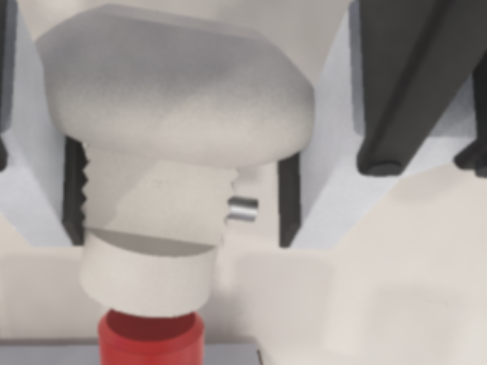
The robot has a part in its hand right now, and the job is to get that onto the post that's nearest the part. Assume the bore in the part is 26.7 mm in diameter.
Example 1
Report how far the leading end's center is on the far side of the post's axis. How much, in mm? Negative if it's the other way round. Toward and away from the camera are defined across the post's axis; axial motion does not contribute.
4.6

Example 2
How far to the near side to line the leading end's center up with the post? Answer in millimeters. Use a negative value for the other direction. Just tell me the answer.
4.6

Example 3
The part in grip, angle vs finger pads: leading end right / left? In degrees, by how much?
Left, 8°

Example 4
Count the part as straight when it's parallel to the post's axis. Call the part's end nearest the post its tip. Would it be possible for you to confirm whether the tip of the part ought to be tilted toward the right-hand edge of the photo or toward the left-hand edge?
It ought to be tilted toward the right-hand edge.

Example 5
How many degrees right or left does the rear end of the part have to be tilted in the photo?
8° left.

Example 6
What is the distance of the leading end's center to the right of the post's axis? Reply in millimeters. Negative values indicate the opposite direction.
-1.1

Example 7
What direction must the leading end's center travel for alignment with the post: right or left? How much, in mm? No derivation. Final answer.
Right, 1.1 mm

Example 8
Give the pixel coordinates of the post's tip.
(150, 317)

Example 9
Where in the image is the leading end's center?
(145, 284)

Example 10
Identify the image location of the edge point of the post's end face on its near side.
(151, 341)

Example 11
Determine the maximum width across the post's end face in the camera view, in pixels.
90 px

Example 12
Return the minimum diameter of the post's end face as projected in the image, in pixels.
46 px

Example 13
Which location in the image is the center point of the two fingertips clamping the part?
(181, 202)

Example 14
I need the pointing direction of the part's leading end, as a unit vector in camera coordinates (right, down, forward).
[-0.15, 0.84, 0.52]

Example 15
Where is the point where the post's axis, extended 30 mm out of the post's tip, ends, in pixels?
(148, 192)

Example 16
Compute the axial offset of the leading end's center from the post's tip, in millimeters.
6.3 mm

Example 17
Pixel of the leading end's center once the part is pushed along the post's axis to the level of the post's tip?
(145, 307)

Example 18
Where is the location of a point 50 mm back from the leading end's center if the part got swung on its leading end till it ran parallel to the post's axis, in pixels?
(138, 49)

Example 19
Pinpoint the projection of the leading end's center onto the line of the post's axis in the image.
(150, 293)
